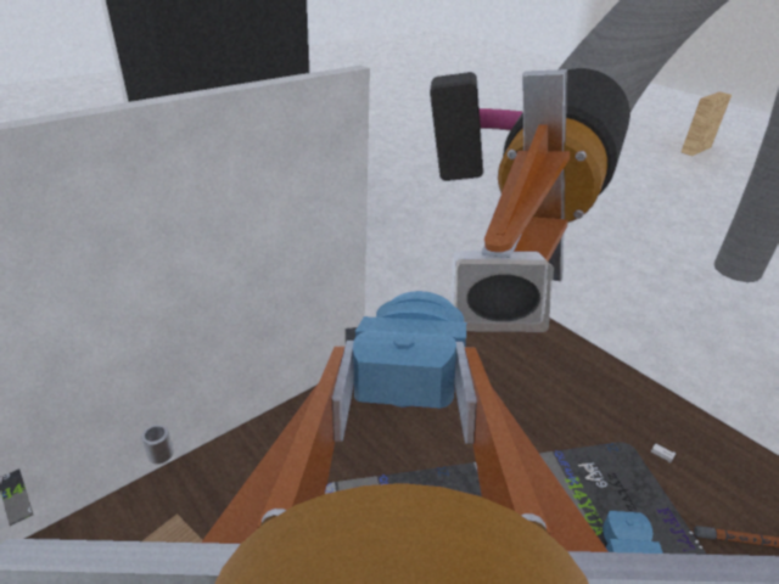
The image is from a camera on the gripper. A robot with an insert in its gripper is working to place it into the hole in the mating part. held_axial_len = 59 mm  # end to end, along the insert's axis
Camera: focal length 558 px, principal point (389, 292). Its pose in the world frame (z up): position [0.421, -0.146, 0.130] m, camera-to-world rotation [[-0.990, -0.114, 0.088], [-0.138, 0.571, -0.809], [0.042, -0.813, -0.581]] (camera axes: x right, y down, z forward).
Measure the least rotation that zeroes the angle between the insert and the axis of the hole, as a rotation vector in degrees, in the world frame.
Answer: [3, -2, 7]

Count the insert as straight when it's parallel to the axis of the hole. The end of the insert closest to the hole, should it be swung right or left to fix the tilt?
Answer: It should be swung left.

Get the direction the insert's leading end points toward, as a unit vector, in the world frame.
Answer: [-0.04, -0.96, -0.28]

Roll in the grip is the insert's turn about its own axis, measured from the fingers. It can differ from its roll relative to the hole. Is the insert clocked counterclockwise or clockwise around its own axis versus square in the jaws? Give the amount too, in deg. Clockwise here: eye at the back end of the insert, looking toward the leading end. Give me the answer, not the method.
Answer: 0 deg
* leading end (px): (421, 311)
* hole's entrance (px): (503, 298)
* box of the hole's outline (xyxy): [468, 276, 538, 320]
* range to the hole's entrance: 22.5 cm
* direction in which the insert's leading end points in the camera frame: [0.16, -0.32, 0.94]
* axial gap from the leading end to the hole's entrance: 11.6 mm
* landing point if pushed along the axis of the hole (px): (420, 301)
